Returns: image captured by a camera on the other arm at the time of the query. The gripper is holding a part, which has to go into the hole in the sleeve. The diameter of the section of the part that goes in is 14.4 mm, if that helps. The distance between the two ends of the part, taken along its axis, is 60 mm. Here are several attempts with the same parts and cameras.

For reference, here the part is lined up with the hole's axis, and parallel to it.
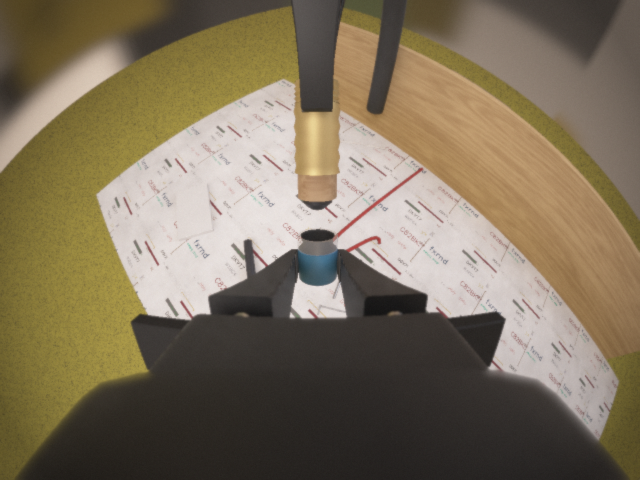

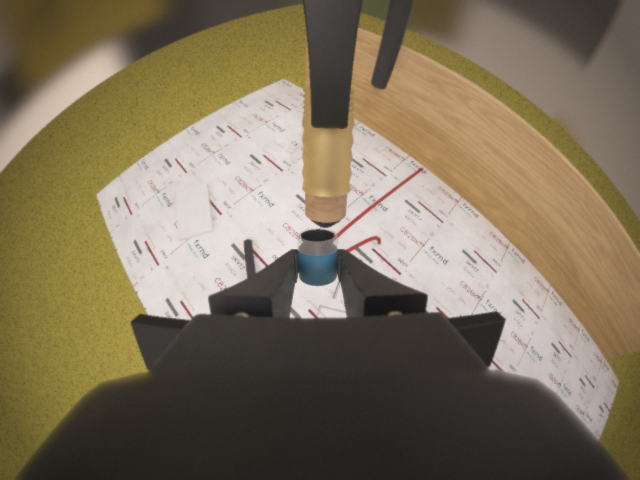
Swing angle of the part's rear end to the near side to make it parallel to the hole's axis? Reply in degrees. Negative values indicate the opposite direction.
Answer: -7
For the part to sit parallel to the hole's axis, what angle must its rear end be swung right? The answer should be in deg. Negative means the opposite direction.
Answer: -1
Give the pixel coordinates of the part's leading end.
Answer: (325, 224)
